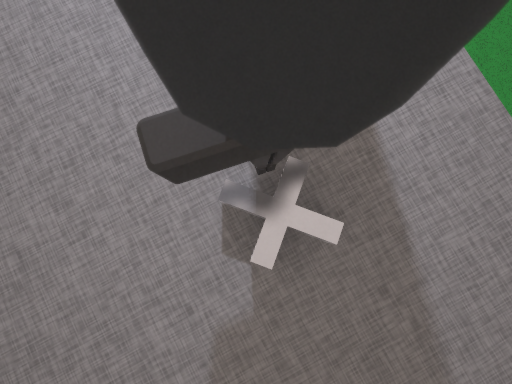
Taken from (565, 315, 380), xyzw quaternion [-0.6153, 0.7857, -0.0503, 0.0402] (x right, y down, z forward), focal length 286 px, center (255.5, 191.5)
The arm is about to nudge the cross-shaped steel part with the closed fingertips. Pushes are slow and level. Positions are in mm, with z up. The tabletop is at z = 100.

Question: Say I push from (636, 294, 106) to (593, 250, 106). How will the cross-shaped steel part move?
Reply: It slides, and turns clockwise by about 35° (seen from above).
